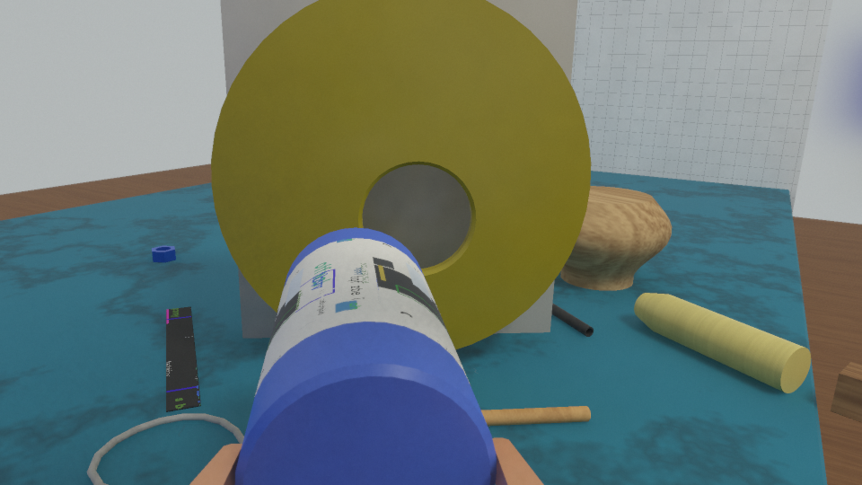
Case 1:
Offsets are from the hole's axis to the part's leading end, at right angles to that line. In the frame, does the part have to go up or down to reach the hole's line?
It has to go up in the frame.
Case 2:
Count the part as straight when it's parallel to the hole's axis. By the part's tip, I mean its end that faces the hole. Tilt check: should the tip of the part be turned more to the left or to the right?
right
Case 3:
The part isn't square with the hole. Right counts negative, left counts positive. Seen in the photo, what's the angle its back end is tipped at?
-3°
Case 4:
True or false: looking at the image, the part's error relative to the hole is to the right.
False
